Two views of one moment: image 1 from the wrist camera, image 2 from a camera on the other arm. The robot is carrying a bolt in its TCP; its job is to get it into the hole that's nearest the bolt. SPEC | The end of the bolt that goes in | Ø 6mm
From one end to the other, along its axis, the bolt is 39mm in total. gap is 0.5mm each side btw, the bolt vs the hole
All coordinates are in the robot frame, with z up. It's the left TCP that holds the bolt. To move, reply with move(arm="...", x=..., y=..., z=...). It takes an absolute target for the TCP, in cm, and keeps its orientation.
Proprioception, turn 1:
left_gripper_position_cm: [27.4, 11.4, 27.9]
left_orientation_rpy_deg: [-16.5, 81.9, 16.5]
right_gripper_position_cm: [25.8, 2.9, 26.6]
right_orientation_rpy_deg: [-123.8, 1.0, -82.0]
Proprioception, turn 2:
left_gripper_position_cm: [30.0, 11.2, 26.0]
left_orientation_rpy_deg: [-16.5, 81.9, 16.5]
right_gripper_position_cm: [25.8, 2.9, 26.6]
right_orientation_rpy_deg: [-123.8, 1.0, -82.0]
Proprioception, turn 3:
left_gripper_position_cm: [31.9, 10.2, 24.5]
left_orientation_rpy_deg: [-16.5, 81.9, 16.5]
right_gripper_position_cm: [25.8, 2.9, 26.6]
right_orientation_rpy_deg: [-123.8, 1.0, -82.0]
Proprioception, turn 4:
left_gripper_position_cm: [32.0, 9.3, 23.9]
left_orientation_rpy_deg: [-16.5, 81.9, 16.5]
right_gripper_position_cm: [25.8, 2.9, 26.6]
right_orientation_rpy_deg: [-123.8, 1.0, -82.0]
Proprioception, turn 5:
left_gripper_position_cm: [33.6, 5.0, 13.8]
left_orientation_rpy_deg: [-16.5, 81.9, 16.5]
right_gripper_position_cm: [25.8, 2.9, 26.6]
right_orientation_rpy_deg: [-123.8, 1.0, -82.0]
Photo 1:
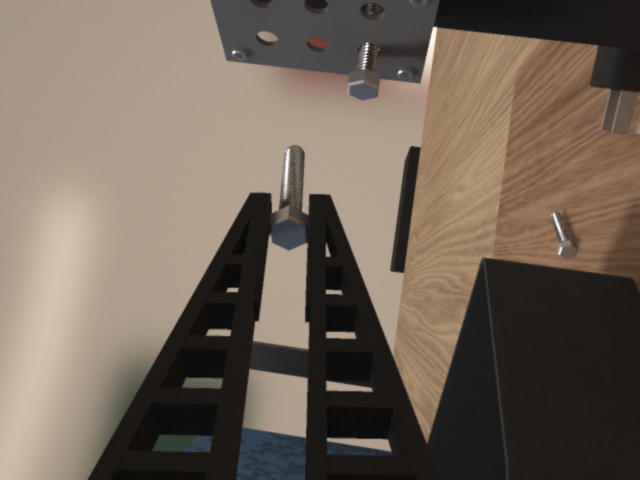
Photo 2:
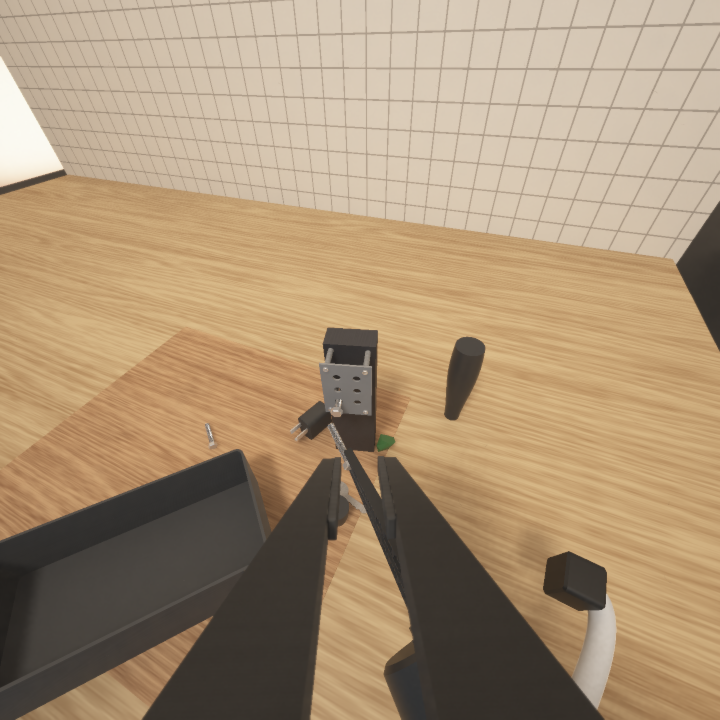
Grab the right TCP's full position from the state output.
[25.8, 2.9, 26.6]
